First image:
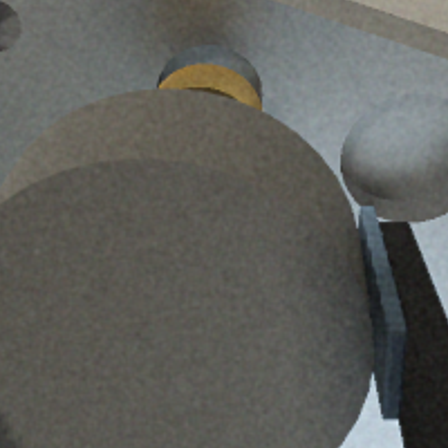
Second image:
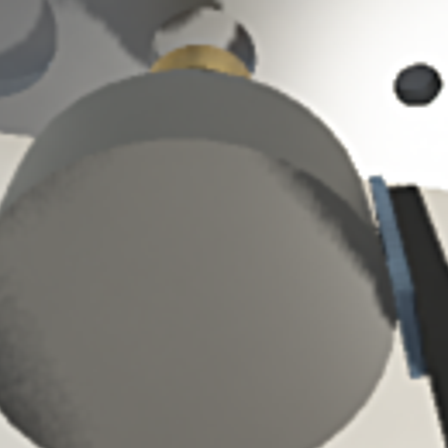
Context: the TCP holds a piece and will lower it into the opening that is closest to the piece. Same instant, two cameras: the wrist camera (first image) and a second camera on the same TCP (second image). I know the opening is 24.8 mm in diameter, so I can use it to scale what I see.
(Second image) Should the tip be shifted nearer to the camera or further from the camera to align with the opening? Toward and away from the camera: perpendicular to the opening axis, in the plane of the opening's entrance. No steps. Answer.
Nearer

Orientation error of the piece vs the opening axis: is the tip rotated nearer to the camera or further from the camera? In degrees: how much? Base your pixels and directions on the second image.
Further, 1.0 degrees

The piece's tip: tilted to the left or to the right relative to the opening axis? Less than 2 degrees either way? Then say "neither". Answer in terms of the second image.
Left

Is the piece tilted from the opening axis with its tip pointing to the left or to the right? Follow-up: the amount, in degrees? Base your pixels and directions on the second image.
Left, 2.4 degrees
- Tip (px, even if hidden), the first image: [206, 114]
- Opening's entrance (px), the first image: [209, 94]
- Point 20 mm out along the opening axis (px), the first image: [205, 132]
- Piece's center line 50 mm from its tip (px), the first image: [178, 245]
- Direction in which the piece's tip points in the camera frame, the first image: [0.05, -0.34, 0.94]
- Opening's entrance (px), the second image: [203, 58]
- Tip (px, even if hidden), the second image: [199, 94]
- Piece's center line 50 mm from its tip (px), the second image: [190, 223]
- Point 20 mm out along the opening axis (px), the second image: [196, 94]
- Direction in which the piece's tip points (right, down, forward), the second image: [-0.05, -0.36, 0.93]
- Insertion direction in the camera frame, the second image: [0.00, -0.37, 0.93]
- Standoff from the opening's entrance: 15.6 mm
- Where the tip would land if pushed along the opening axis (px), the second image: [204, 66]
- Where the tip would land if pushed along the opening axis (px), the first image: [209, 86]
